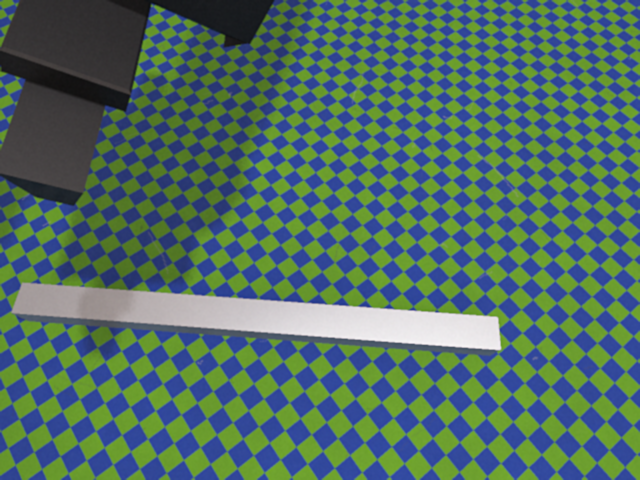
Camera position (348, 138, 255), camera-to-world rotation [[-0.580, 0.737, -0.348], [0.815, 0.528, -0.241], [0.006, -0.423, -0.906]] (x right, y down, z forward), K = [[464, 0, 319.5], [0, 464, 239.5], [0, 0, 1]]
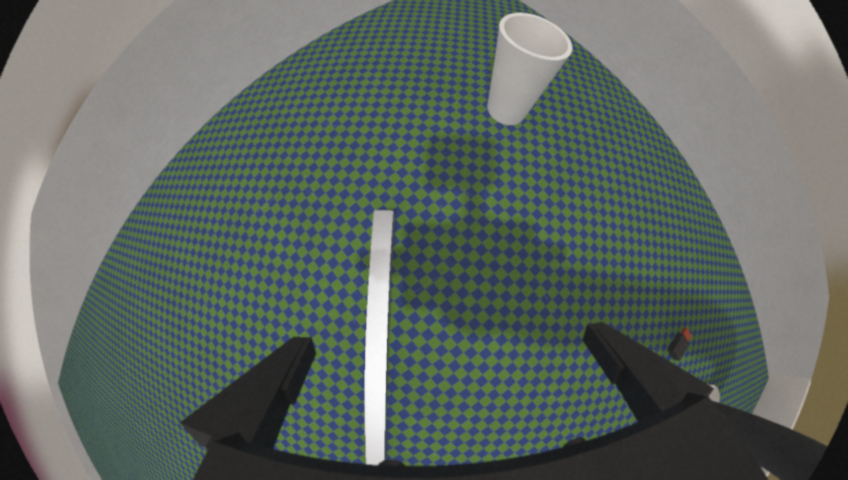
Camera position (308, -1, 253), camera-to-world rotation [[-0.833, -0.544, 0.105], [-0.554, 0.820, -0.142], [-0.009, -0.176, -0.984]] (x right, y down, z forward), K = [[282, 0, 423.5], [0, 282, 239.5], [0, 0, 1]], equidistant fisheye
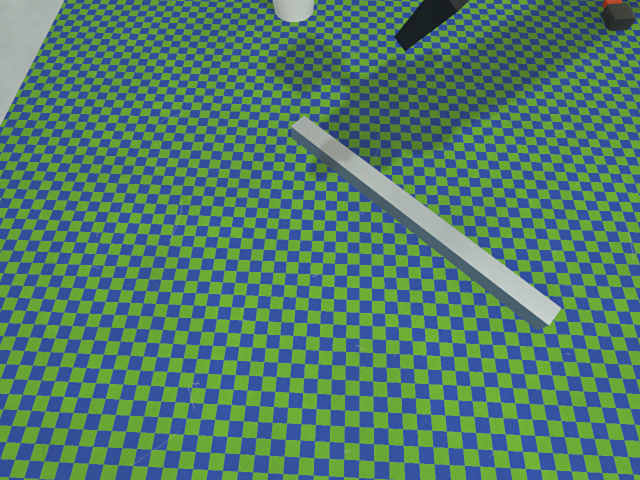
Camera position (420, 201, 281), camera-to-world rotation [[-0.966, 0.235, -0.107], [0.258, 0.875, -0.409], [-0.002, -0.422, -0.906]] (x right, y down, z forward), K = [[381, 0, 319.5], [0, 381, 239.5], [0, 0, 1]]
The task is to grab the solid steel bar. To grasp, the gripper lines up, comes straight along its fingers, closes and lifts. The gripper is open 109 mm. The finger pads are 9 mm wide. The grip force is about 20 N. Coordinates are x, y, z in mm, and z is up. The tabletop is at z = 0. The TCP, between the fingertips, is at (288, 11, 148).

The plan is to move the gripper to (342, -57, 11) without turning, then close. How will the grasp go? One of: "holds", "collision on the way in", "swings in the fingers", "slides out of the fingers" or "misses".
swings in the fingers

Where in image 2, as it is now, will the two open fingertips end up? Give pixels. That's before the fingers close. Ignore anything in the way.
(369, 218) and (489, 214)

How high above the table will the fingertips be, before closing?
11 mm

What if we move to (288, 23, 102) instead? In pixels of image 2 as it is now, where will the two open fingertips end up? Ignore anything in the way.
(335, 346) and (530, 339)

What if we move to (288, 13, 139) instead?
(320, 345) and (570, 333)

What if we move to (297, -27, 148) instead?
(346, 253) and (605, 244)

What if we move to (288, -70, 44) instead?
(427, 231) and (560, 227)

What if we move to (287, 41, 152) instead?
(280, 400) and (551, 397)

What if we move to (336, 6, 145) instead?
(245, 264) and (496, 259)

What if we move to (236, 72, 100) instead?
(368, 452) and (546, 440)

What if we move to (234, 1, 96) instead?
(438, 366) and (605, 345)
